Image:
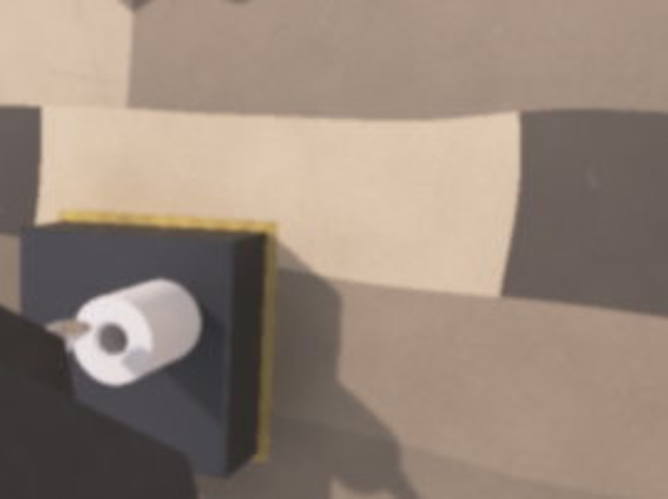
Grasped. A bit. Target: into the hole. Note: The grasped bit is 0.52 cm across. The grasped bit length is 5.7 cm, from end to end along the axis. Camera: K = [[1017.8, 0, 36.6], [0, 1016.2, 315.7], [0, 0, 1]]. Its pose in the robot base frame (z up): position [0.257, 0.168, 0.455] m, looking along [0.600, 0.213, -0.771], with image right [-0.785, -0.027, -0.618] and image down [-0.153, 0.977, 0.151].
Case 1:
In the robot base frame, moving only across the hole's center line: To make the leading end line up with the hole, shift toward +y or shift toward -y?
+y

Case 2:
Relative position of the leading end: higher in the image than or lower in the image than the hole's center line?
Higher

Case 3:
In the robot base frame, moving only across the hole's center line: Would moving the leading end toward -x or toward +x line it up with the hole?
-x

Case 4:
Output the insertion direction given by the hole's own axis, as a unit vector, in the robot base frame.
[0.11, 0.00, -0.99]

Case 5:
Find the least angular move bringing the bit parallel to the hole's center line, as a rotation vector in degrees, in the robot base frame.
[2, -1, 0]

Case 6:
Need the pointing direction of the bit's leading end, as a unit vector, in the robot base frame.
[0.09, -0.02, -1.00]

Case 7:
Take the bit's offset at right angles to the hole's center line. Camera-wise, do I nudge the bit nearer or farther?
nearer

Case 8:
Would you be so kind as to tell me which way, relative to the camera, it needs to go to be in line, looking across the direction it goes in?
Toward the camera
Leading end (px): x=79, y=331
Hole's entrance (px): x=111, y=340
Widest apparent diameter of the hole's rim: 34 px
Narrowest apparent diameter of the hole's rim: 29 px
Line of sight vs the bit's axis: 33°

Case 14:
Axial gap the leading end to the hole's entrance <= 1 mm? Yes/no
No
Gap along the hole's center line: 7 mm
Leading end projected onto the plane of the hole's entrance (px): x=100, y=323
